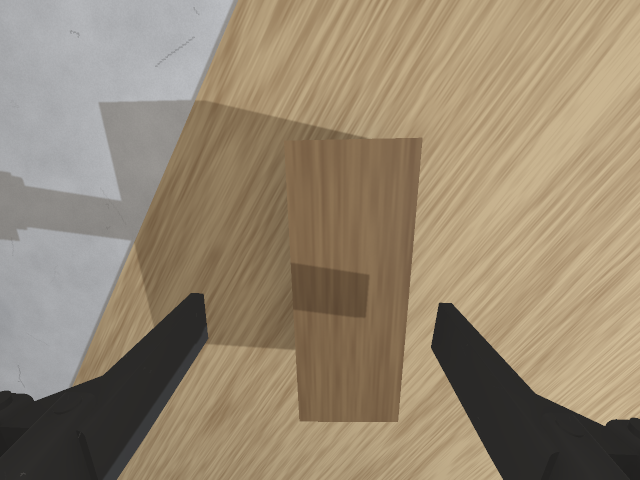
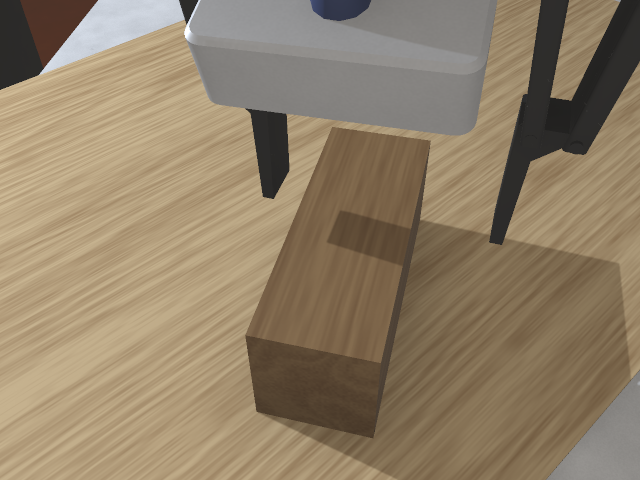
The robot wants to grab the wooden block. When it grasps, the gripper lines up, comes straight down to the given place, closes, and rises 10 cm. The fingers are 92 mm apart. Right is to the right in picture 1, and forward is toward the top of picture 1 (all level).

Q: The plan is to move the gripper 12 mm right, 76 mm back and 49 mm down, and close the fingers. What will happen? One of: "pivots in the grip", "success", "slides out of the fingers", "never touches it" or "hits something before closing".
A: success

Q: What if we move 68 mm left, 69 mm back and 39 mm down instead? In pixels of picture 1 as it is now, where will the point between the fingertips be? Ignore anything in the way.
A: (211, 380)

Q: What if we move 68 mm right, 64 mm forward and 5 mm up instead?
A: (537, 154)
